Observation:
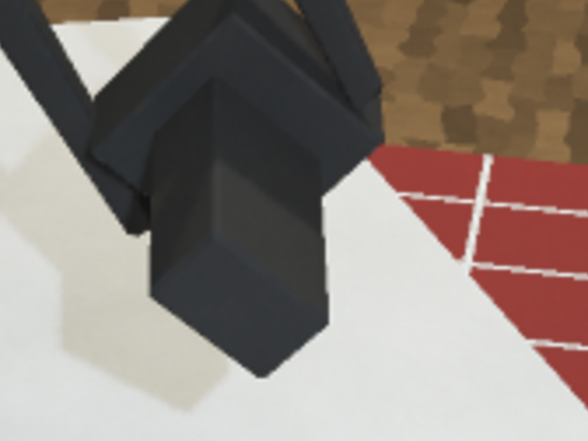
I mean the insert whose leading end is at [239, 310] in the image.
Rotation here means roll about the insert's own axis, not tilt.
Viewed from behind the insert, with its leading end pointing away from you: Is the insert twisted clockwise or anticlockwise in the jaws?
Clockwise
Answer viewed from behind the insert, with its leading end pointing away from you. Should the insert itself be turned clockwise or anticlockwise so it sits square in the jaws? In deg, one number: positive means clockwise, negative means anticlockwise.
-14
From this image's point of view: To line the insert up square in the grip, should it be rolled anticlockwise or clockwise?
Clockwise
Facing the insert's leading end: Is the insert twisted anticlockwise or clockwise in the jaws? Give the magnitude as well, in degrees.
Anticlockwise, 14 degrees
